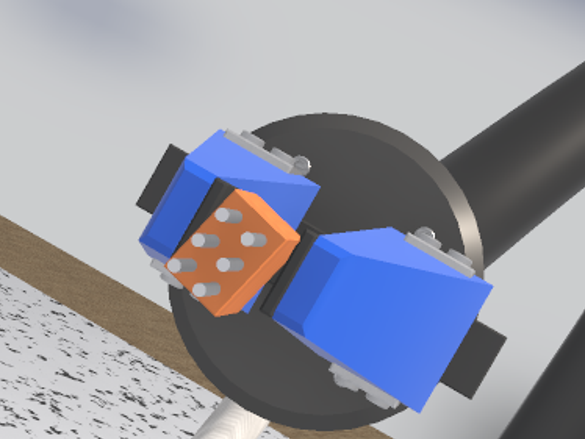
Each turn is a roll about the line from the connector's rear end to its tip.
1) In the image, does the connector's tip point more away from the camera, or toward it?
Toward
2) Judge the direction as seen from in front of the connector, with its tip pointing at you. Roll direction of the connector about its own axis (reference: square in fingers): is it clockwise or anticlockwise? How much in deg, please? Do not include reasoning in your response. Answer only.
Clockwise, 14°
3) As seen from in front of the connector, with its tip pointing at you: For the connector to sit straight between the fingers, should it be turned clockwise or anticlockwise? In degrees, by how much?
Anticlockwise, 14°
